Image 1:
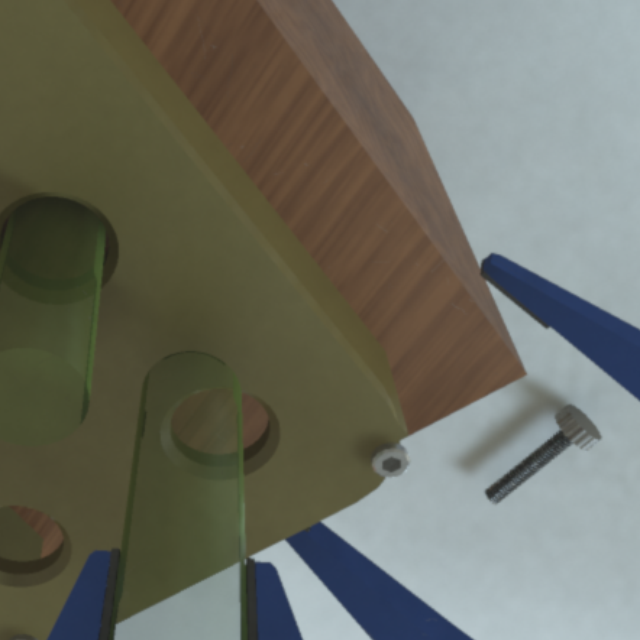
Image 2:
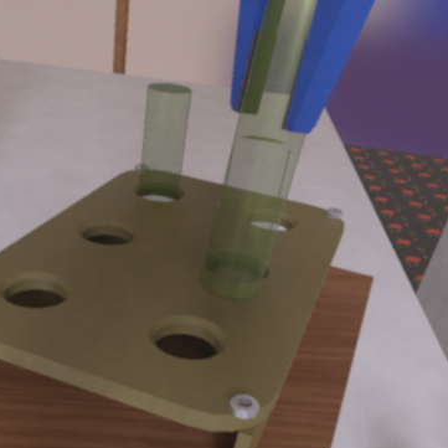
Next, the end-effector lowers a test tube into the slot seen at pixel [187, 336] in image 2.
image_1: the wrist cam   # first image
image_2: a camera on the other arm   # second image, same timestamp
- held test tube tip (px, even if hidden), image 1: (191, 391)
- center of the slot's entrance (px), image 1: (220, 434)
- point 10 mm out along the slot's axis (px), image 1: (222, 475)
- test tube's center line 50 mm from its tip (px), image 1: (179, 617)
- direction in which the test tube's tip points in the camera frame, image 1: [0.08, -0.38, 0.92]
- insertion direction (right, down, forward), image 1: [0.03, -0.49, 0.87]
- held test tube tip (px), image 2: (228, 288)
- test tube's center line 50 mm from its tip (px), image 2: (286, 73)
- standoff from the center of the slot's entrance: 7.7 mm
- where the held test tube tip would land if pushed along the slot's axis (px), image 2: (223, 314)
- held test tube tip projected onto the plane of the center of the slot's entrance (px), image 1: (190, 362)

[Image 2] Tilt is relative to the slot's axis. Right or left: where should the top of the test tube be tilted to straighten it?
left

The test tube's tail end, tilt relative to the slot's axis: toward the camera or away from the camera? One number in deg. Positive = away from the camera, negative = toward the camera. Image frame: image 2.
7

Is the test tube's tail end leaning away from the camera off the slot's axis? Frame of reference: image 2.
yes

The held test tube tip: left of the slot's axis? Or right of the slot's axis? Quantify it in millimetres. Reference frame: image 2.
right, 7.9 mm

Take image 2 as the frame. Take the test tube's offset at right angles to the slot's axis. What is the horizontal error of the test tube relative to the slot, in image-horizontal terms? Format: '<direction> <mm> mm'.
right 7.9 mm

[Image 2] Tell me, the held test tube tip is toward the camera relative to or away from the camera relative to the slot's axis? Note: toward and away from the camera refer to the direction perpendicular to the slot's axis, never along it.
away

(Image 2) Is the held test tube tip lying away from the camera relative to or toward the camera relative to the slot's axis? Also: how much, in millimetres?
away, 13.4 mm
